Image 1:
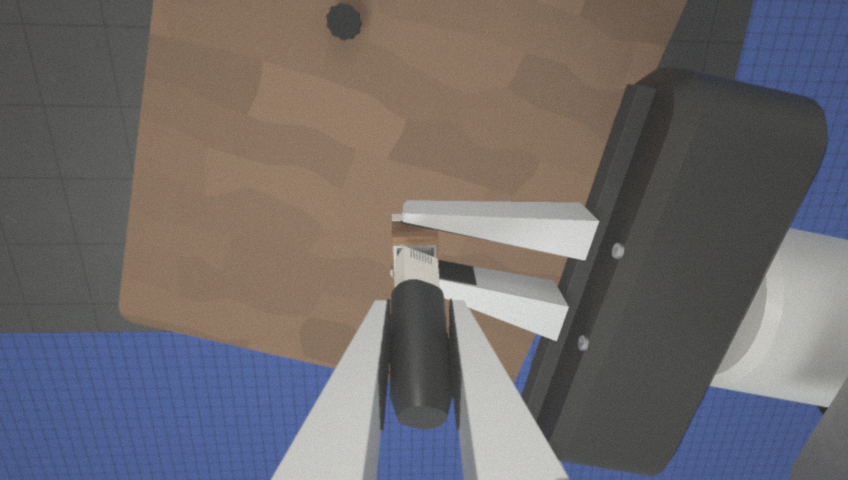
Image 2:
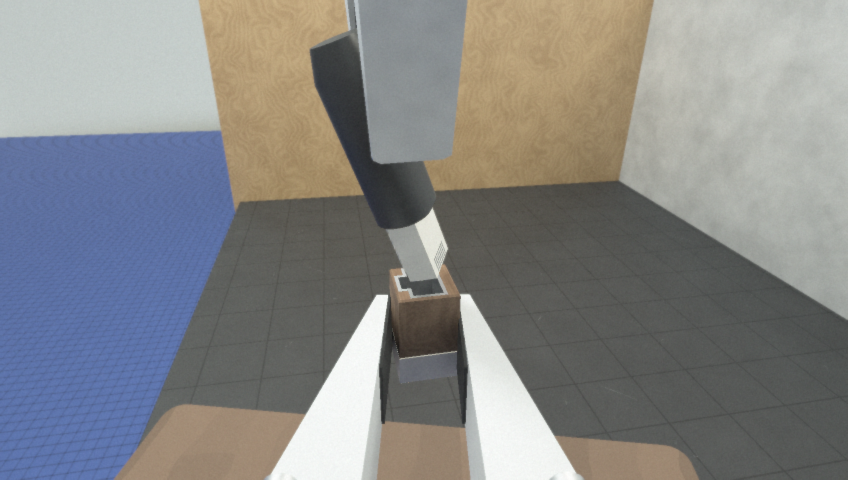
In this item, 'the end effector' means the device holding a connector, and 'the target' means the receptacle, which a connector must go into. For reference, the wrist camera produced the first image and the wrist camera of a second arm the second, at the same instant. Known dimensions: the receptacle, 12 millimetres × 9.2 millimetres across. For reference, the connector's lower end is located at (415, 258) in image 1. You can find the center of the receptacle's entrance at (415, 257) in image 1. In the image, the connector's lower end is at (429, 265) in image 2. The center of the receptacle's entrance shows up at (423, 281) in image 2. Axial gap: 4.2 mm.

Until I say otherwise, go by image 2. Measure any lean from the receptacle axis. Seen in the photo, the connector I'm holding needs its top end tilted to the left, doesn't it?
No
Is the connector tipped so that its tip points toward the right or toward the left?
Its tip points toward the right.
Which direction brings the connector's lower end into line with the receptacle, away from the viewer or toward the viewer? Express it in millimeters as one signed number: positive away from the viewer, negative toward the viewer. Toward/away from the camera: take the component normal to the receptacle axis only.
-0.3
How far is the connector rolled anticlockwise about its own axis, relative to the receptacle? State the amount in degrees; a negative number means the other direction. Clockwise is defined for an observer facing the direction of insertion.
-27
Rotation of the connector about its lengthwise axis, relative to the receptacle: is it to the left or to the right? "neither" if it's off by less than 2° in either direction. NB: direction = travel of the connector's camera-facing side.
left
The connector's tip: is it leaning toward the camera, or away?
away
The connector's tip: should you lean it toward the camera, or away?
toward
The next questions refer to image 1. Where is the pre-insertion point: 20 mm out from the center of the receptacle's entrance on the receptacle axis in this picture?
(417, 286)
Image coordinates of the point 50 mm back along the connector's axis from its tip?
(422, 406)
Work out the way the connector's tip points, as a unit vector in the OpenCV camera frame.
[-0.04, -0.66, 0.75]
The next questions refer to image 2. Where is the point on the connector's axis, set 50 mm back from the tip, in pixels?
(342, 52)
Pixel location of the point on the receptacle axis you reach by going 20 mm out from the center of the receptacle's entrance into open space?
(424, 202)
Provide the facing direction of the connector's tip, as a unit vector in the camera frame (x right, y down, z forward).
[0.33, 0.82, 0.47]
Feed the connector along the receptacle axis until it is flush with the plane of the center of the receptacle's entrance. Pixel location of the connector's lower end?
(429, 280)
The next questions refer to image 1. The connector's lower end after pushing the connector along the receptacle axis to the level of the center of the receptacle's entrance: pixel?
(415, 253)
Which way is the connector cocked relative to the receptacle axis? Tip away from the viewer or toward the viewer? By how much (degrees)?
toward, 20°
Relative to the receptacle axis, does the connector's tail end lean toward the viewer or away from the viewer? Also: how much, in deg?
away, 20°
